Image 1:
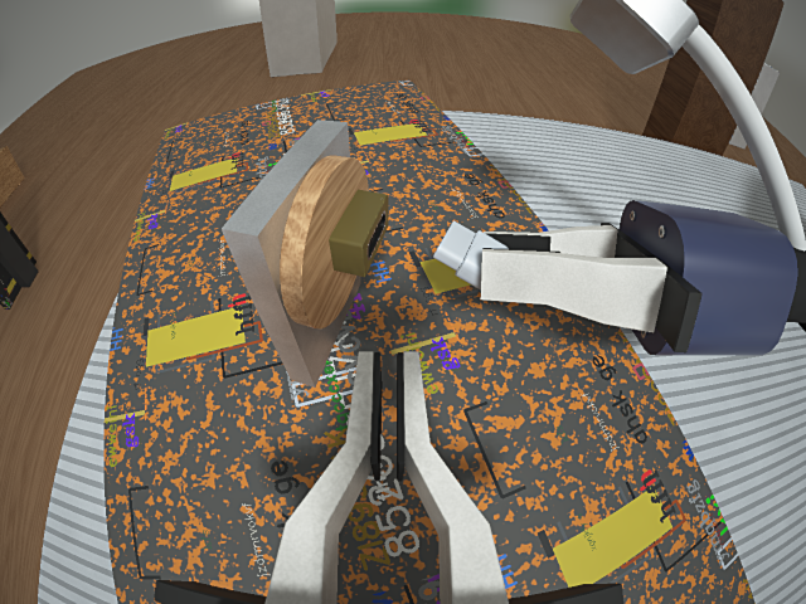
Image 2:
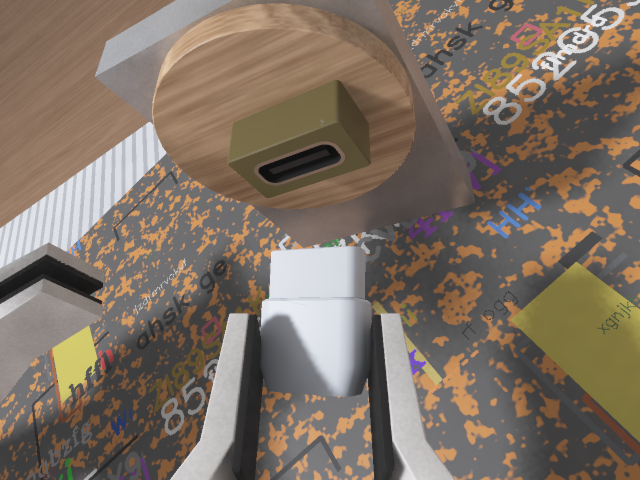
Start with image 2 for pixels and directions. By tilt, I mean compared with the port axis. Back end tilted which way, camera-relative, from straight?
Away from the camera.
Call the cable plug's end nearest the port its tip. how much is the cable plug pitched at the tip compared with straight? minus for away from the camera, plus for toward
+18.0°
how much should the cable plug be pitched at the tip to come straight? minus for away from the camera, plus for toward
-18.0°
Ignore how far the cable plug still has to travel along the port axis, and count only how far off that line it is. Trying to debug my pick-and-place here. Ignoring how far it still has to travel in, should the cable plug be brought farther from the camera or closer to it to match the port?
Farther
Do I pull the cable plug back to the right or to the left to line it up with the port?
left
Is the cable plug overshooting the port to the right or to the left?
right
